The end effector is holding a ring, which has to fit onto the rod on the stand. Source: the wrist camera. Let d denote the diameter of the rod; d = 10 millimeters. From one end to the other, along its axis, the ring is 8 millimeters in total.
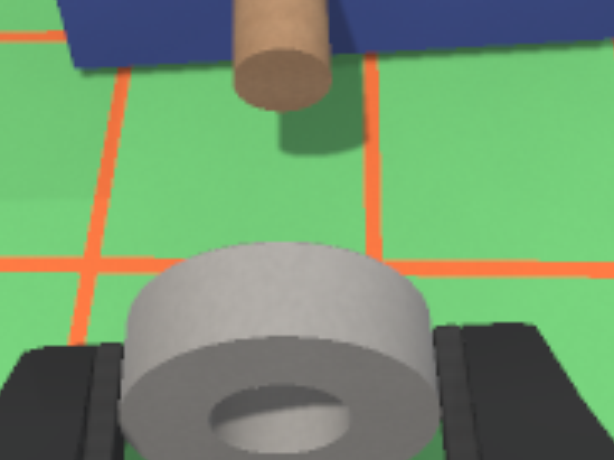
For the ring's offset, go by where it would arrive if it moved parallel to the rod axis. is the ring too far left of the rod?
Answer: yes

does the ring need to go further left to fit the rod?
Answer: no

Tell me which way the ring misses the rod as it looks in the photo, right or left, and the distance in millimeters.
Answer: Left, 1 millimeter

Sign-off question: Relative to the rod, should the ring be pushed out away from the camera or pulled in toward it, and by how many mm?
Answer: In toward the camera, 1 mm
